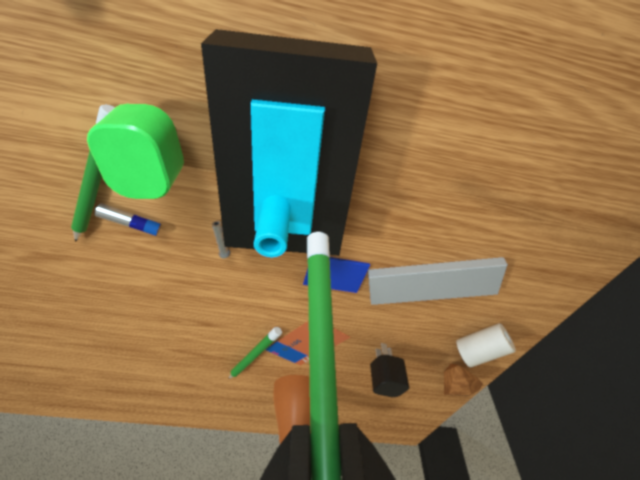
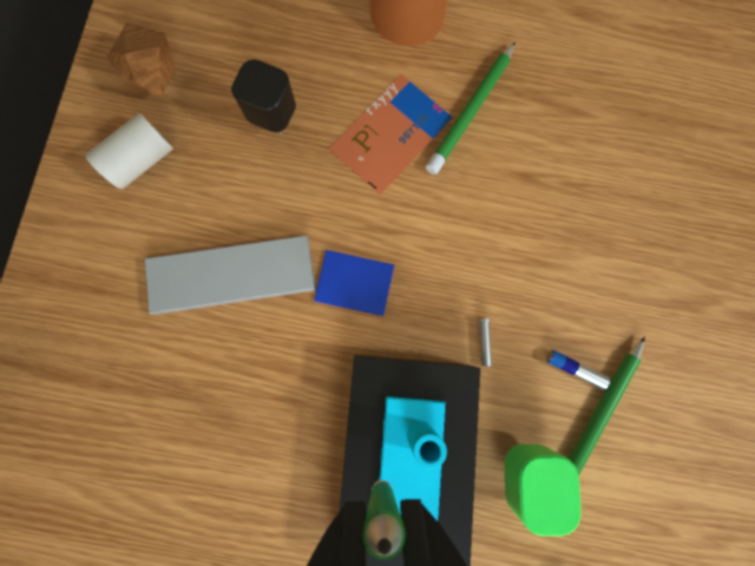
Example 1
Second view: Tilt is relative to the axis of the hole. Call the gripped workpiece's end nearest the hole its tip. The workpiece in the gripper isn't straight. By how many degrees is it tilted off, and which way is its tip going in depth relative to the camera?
15°, tip away from the camera
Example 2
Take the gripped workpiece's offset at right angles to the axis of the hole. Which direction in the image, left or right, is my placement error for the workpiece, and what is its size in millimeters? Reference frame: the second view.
Left, 29.9 mm
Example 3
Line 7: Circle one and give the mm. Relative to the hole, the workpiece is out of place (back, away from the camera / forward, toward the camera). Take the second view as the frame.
Back, away from the camera, 7.1 mm
